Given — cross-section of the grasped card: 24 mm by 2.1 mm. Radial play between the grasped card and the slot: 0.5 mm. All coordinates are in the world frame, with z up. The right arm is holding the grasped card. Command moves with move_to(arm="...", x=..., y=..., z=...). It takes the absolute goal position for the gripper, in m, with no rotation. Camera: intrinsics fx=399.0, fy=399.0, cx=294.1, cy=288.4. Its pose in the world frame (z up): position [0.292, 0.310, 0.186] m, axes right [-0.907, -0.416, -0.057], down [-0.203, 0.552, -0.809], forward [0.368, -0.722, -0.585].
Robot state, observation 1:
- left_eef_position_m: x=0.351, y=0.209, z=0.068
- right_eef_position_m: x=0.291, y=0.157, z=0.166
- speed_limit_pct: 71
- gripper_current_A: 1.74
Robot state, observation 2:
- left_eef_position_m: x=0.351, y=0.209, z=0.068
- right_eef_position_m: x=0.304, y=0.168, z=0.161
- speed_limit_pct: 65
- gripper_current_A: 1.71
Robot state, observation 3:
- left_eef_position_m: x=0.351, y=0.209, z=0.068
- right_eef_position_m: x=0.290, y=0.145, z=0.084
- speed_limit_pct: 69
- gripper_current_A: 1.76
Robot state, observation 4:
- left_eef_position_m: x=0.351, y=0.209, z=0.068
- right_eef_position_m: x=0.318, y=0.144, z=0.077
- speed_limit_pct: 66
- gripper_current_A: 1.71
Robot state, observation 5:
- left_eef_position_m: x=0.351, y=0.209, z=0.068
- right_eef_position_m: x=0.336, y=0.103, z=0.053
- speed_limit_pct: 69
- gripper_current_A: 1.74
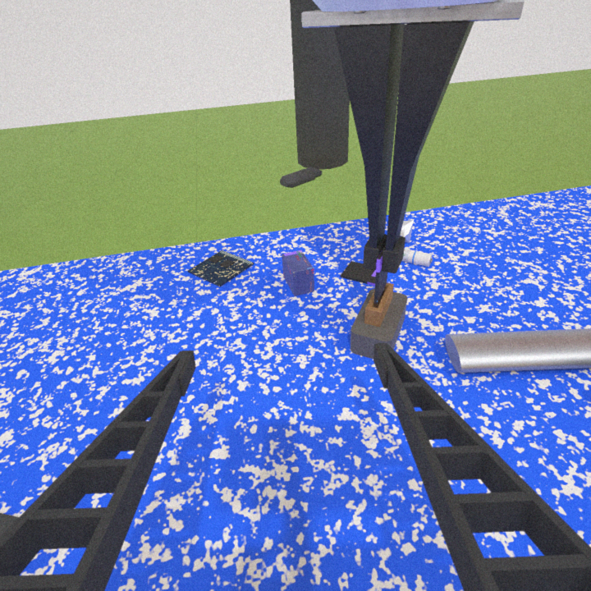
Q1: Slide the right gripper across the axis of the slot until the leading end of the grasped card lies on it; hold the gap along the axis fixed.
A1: move_to(arm="right", x=0.336, y=0.103, z=0.053)
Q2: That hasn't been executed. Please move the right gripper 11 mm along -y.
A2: move_to(arm="right", x=0.336, y=0.092, z=0.053)
